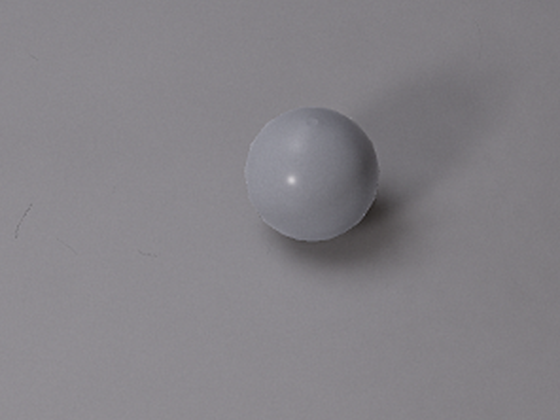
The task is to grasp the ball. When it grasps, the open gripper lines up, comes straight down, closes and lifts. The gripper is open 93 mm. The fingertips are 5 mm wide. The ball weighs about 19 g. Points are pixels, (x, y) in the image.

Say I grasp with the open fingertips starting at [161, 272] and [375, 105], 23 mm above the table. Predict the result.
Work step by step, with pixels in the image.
Way in: clear.
The fingers overlap it by 17 mm from their tips.
Width at the pads: 38 mm
Once gripped, the pads press on it about 10° from head-on.
Weight: about 19 g
Center of mass: [312, 173], 3 mm horizontally from the middle of where it's gripped
The pads can hold that.
Answer: It's held firmly, and lifts cleanly.
